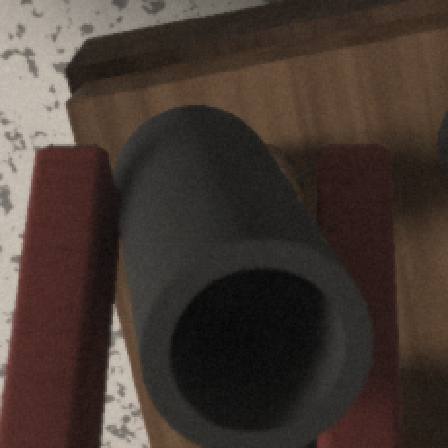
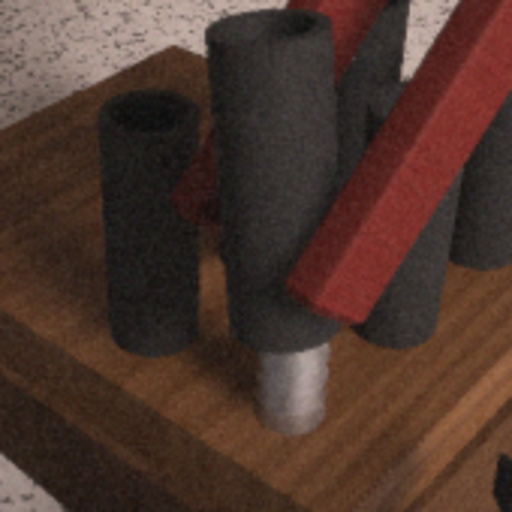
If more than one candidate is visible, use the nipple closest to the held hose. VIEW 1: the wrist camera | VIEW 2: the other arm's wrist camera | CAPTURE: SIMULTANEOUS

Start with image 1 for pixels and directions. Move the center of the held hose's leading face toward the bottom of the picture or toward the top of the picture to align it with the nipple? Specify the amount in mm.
down, 5.7 mm
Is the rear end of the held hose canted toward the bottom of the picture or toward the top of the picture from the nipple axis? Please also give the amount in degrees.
down, 1.2°
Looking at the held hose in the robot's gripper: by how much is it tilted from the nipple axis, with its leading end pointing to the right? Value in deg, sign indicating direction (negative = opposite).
-10.0
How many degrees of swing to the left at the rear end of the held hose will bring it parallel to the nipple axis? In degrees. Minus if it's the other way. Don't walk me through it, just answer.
10.0
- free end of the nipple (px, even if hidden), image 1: (250, 228)
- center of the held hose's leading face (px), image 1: (193, 184)
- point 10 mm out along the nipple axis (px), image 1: (246, 261)
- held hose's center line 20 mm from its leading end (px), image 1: (223, 260)
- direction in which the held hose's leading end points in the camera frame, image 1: [-0.16, -0.29, 0.94]
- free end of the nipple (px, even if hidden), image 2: (294, 331)
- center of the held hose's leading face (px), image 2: (285, 324)
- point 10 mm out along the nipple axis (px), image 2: (298, 269)
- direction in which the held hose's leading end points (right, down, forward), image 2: [0.10, 0.89, 0.44]
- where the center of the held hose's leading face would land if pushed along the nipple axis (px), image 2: (282, 369)
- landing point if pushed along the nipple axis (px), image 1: (200, 164)
